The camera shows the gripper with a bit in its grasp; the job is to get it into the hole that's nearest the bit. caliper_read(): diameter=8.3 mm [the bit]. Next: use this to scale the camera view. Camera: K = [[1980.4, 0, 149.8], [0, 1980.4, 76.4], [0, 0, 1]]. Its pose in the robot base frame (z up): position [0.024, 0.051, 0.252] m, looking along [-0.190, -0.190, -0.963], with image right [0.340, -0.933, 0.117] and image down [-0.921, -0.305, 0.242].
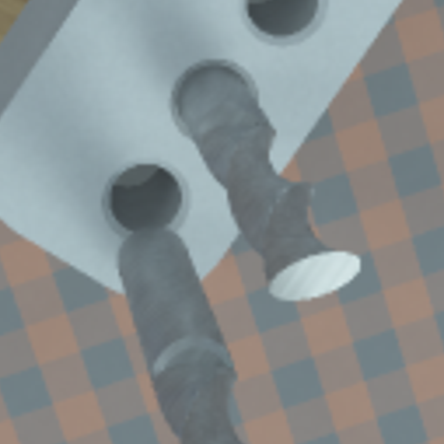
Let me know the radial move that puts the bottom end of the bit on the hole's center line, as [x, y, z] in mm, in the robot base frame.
[5.3, 2.2, 0.0]
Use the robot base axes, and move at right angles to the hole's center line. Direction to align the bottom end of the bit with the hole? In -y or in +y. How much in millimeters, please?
2.2 mm +y
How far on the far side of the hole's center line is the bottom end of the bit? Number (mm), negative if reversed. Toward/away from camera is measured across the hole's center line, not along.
5.5
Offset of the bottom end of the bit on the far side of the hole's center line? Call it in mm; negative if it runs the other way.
5.5
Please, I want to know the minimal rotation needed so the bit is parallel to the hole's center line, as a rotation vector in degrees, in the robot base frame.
[0, 0, 0]
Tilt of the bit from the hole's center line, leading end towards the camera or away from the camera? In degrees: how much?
0°
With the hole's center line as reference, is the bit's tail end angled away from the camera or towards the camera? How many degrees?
0°
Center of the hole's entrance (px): [146, 201]
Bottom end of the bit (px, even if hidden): [152, 257]
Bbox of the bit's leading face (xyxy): [123, 230, 180, 284]
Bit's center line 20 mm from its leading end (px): [174, 322]
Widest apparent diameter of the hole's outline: 73 px
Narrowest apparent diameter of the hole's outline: 69 px
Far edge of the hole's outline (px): [158, 233]
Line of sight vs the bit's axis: 21°
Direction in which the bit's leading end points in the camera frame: [-0.12, -0.25, 0.96]
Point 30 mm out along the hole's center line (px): [180, 291]
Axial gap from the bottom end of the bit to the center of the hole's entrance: 3.4 mm
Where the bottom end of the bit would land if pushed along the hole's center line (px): [148, 248]
